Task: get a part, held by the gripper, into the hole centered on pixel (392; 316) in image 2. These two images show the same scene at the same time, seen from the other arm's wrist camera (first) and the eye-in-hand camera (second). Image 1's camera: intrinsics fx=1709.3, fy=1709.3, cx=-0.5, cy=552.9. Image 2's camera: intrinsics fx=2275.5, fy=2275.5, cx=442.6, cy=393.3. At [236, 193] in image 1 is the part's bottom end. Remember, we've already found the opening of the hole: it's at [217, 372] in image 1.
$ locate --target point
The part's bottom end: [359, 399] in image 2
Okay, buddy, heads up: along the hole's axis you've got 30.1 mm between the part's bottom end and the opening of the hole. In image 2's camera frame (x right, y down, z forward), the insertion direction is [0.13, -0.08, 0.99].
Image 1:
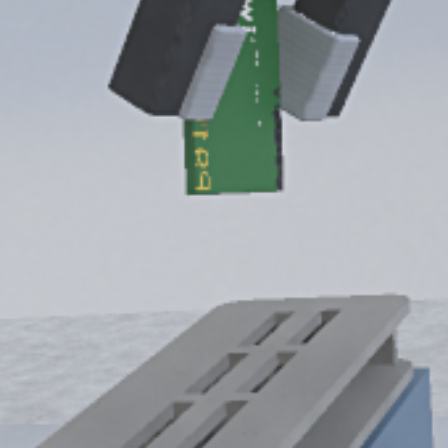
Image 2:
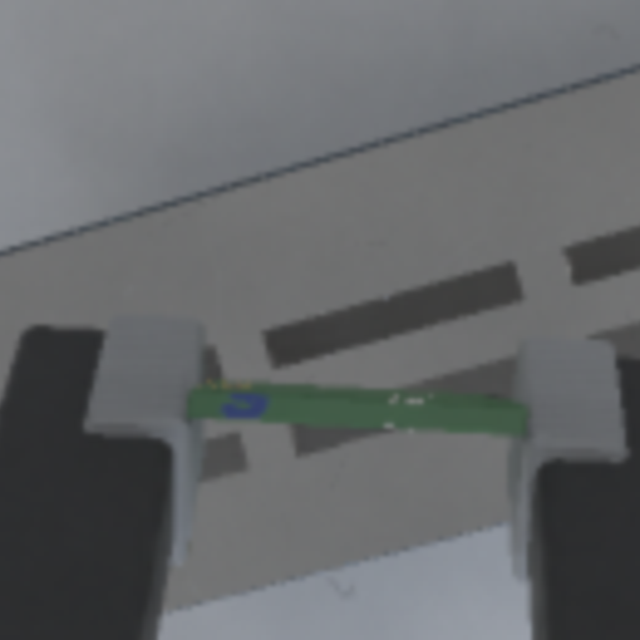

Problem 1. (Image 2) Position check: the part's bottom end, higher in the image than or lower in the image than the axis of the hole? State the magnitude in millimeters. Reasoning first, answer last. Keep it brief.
Leading end at [359, 399], hole at [392, 316]
Gap along the axis ≈ 30.1 mm
Pushed straight in, it lands at [410, 375]
Its miss has a component of 59.0 px toward the bottom of the picture
Scale that way ≈ 10.24 px/mm
Offset = 59.0 / 10.24 = 5.8 mm
Answer: 5.8 mm lower
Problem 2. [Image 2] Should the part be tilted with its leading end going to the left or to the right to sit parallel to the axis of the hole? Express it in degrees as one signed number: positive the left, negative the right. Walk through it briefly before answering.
Leading end at [359, 399]
30 mm back along its center line: [358, 411]
If it were straight, that would be at [289, 433]
The difference has a component of 68.3 px to the right
At about 13.79 px/mm, that's 68.3 / 13.79 = 5.0 mm
Its tail end leans asin(5.0 / 30) = 10° that way, so its leading end points to the left
Answer: -10
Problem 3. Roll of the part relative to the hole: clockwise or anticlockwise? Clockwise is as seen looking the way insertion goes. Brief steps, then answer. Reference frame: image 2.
Across its leading end, its midline runs from [216, 392] to [500, 407]
Matched to the hole, that would run from [221, 438] to [495, 361]
So it's rolled about 19° clockwise
Answer: clockwise
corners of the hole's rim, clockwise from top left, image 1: [182, 393], [228, 353], [250, 352], [205, 393]
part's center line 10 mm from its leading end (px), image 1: [233, 130]
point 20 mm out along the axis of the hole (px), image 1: [206, 256]
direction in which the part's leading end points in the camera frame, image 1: [0.07, 0.98, 0.18]
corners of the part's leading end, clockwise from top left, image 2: [217, 379], [501, 395], [499, 419], [216, 404]
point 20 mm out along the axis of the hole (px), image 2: [357, 325]
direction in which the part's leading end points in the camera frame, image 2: [-0.04, -0.03, 1.00]
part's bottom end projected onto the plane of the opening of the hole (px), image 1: [251, 371]
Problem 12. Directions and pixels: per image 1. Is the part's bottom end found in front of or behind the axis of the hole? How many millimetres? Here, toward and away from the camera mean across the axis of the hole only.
1.7 mm in front
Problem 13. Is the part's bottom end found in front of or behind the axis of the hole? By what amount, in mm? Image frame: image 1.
1.7 mm in front
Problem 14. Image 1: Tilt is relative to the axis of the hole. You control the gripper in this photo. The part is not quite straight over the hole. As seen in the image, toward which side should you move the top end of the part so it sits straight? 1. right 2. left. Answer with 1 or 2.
2
